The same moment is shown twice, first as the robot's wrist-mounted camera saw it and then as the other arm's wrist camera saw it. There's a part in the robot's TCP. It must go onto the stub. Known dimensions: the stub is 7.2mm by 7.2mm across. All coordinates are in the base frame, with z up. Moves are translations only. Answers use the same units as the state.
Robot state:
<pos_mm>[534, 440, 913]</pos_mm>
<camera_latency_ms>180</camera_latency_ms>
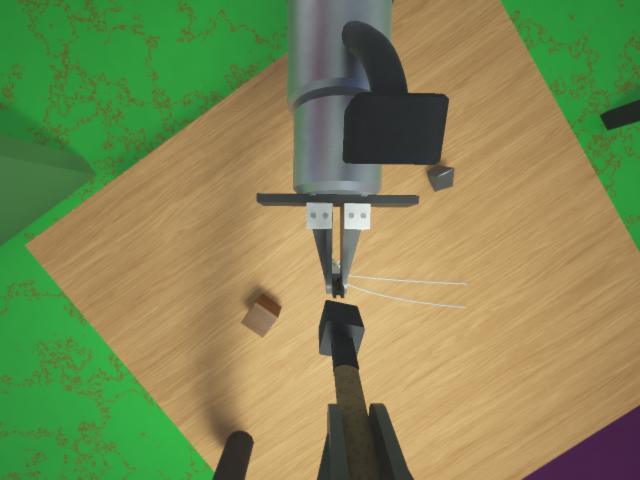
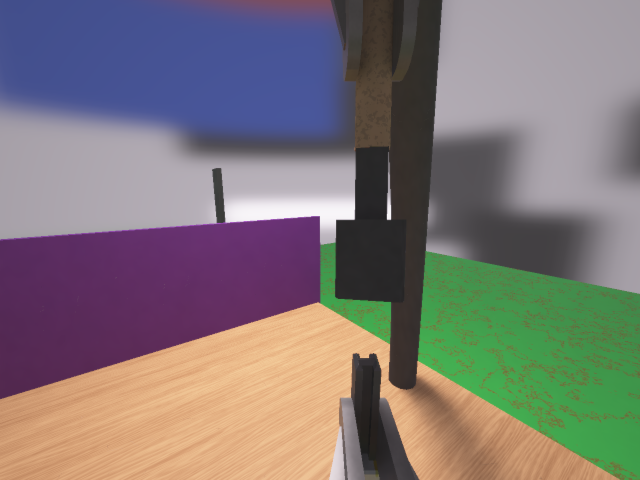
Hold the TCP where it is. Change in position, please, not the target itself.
[0, 0, 0]
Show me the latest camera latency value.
180 ms
